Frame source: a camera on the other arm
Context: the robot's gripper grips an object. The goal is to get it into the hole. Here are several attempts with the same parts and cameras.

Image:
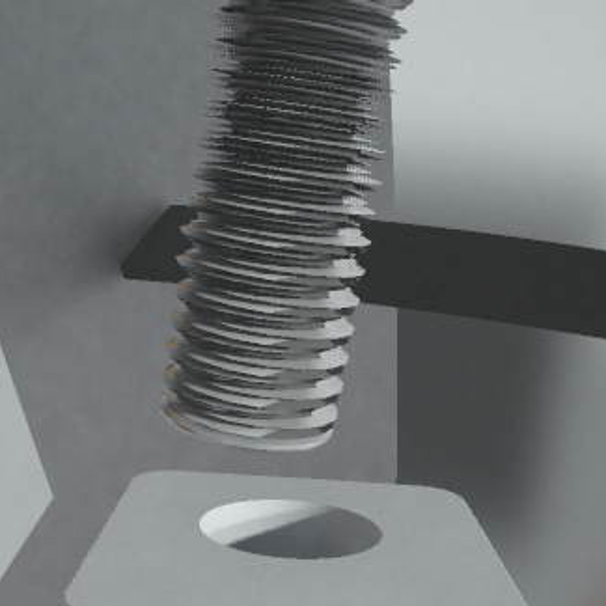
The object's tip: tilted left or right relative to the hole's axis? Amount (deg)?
6 deg left
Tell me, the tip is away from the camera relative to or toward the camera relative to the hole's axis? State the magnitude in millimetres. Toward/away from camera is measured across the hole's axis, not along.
0 mm
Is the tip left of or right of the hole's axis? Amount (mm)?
6 mm left
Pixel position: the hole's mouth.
(290, 526)

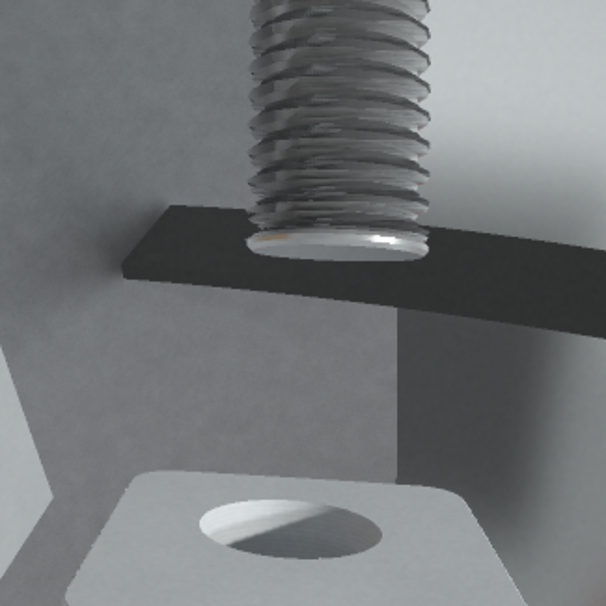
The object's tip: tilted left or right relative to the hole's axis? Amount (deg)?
2 deg right
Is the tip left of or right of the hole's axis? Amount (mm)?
3 mm right
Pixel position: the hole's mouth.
(290, 526)

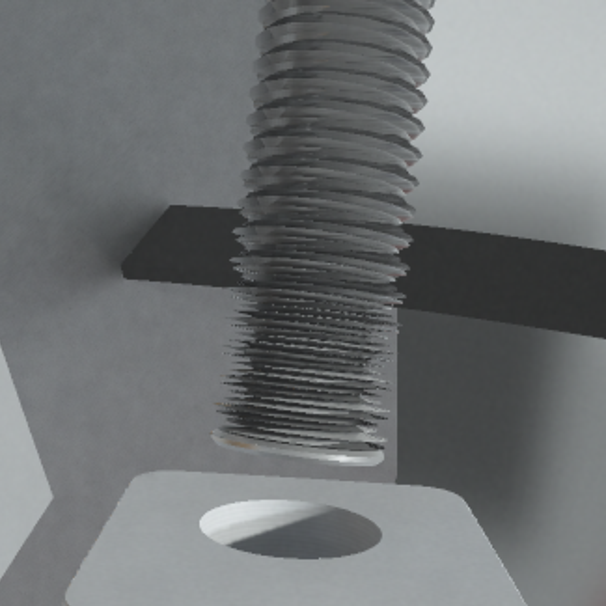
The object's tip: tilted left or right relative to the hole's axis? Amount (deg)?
4 deg left
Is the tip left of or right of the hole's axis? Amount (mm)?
0 mm
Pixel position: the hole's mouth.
(290, 526)

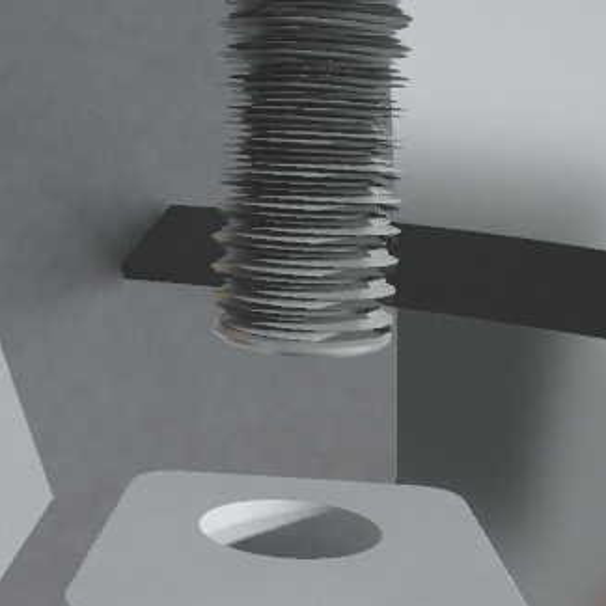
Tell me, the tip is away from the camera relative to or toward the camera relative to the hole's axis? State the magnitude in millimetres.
0 mm
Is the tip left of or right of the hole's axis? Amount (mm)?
0 mm
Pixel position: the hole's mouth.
(290, 526)

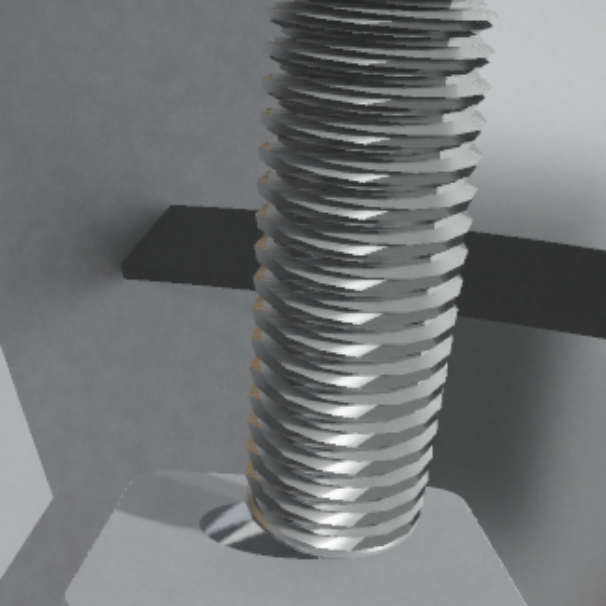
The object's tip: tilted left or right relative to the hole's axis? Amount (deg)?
1 deg left
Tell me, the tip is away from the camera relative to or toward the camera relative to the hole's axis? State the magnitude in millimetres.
1 mm toward
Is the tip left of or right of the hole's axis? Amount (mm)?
5 mm right
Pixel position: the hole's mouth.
(290, 526)

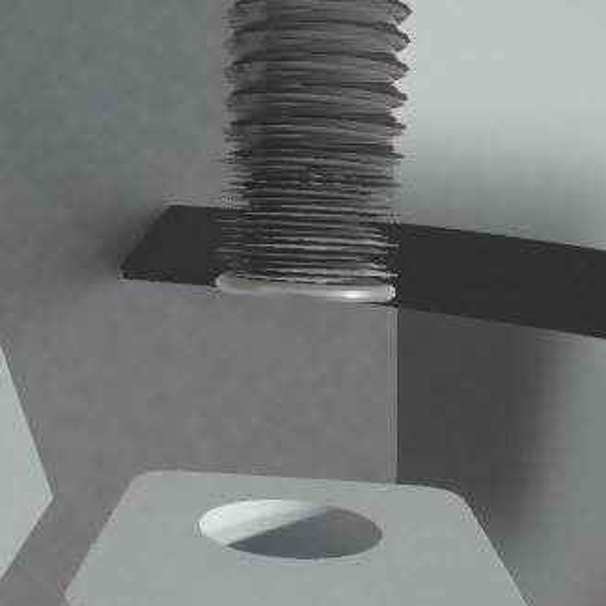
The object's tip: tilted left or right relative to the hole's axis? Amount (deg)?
0 deg
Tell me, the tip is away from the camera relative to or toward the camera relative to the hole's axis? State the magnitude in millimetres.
0 mm
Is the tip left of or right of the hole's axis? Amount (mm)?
0 mm
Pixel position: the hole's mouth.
(290, 526)

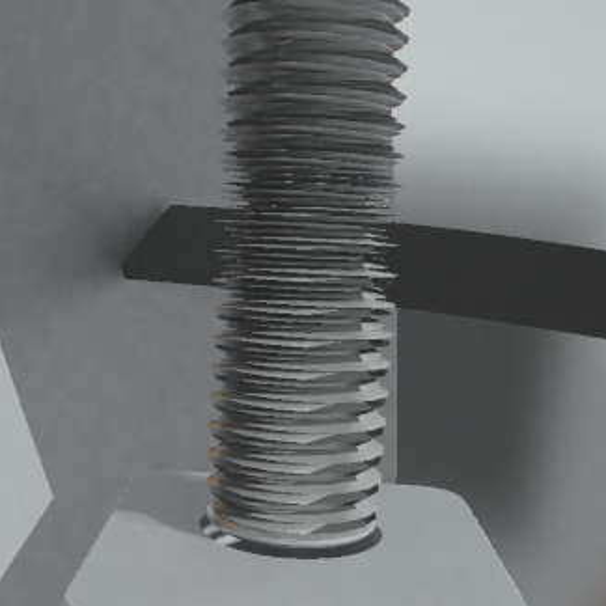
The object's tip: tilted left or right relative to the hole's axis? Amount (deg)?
0 deg
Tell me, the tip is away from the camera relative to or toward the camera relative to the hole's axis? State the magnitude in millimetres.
0 mm
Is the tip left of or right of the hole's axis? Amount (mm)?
0 mm
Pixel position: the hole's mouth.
(290, 526)

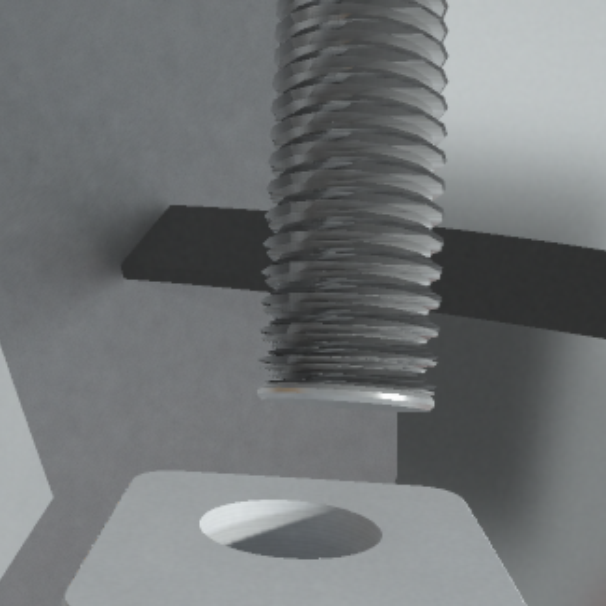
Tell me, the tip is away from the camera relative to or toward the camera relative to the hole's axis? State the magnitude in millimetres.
1 mm toward
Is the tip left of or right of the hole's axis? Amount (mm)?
5 mm right
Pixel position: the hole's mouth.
(290, 526)
